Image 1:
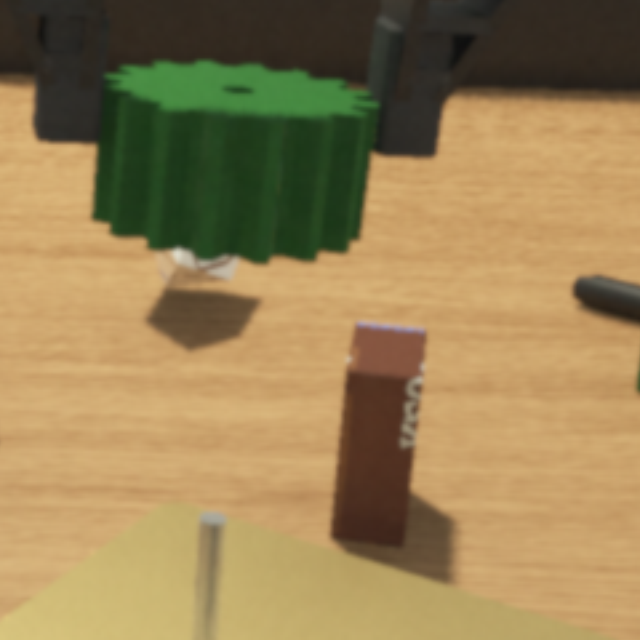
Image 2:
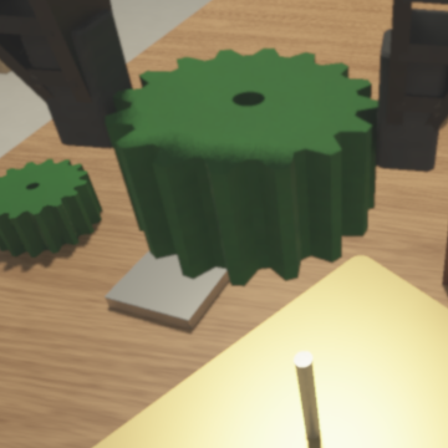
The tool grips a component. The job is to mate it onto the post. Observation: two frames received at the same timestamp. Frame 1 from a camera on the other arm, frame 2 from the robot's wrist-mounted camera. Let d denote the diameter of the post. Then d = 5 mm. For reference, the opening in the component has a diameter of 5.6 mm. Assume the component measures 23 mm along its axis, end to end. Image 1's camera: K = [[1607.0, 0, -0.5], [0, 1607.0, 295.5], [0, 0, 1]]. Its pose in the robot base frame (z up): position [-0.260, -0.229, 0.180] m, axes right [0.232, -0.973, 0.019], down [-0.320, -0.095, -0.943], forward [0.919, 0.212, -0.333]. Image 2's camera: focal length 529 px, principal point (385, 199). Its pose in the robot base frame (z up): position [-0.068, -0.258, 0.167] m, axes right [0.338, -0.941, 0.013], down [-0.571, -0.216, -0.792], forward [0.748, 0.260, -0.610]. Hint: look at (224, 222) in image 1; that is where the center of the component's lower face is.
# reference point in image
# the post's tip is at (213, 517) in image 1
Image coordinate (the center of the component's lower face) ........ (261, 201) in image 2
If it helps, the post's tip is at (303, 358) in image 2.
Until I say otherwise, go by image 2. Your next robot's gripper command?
Move the component 4 mm right and 4 mm away from the camera. Then guide it straight on.
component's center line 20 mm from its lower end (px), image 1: (236, 106)
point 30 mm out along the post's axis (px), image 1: (223, 367)
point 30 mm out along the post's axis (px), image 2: (293, 283)
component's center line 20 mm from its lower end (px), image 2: (250, 113)
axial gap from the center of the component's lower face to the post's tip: 59 mm
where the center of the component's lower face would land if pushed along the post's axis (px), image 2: (289, 374)
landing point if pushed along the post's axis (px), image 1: (202, 530)
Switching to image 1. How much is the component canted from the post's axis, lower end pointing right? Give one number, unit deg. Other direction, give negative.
-2
